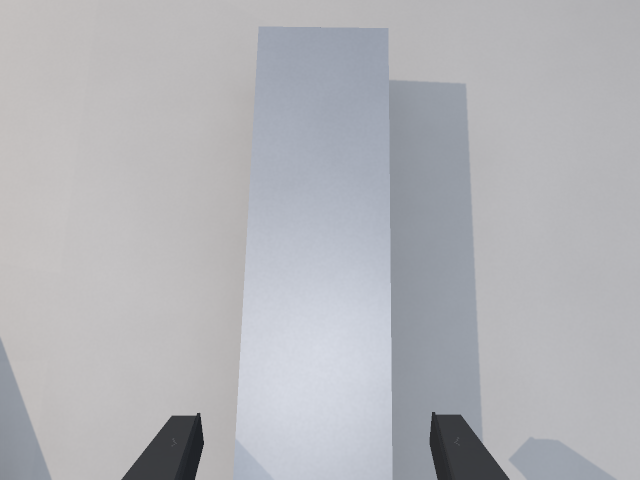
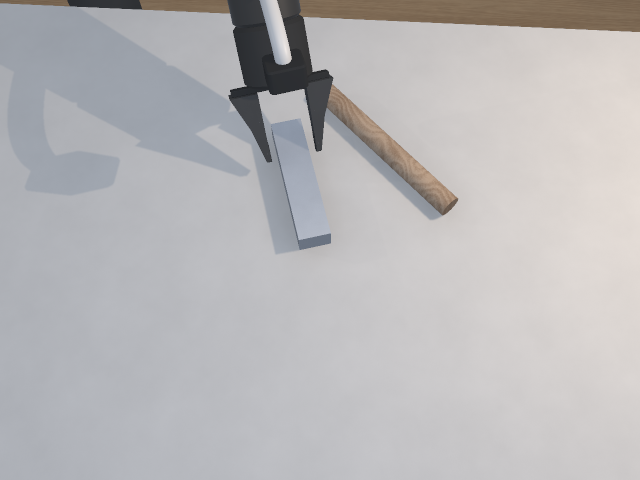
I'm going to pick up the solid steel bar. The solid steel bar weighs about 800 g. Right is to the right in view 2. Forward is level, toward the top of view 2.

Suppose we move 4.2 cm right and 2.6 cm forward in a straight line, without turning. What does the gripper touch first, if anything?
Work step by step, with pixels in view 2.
Path of the gripper's tip: [294, 155] to [334, 134]
Height above the table: 2.4 cm to 2.4 cm
After 0.9 cm, a finger hits the solid steel bar at [279, 156].
Answer: The solid steel bar
